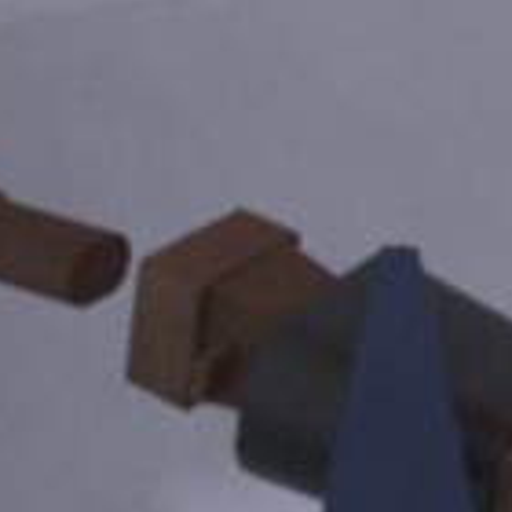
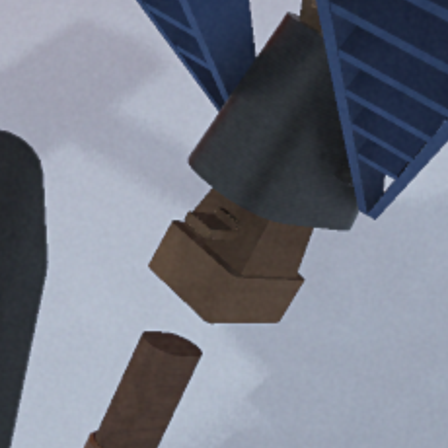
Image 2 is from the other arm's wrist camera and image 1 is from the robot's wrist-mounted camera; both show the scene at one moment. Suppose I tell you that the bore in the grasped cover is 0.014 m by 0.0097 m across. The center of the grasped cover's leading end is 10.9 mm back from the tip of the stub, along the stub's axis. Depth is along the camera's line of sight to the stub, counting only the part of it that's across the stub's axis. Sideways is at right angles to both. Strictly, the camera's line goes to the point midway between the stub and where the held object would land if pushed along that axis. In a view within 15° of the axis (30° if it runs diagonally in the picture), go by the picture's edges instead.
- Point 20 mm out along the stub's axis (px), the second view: [218, 245]
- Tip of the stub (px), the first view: [100, 270]
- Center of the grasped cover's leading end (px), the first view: [184, 290]
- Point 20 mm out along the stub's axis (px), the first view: [228, 310]
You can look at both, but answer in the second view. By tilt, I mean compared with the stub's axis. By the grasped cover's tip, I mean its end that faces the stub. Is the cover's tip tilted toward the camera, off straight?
No.
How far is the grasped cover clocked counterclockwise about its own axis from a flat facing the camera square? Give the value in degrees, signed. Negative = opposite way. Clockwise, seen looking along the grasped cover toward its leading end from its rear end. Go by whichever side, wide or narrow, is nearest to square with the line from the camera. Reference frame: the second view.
-32.8
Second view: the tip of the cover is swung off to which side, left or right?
left
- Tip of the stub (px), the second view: [172, 343]
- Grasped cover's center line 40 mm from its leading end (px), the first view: [458, 420]
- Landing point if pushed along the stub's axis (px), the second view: [189, 347]
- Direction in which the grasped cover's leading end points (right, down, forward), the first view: [-0.85, -0.26, 0.46]
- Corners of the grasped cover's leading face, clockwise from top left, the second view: [144, 265], [220, 269], [281, 323], [207, 325]
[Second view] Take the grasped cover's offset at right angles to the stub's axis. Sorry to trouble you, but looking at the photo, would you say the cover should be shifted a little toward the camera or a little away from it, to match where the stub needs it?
toward
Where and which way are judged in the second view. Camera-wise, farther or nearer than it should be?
Farther
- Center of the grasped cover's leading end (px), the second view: [214, 295]
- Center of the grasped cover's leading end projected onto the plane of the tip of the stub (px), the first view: [117, 269]
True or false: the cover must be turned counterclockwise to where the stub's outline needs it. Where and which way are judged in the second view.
False
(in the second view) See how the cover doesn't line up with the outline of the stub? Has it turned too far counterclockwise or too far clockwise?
counterclockwise
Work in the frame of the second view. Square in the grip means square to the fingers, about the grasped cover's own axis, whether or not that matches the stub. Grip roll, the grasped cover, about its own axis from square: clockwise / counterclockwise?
Clockwise
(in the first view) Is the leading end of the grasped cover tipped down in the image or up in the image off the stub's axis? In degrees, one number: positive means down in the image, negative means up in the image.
-6.8
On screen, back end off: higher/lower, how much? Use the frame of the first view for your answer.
Lower, 6.8°
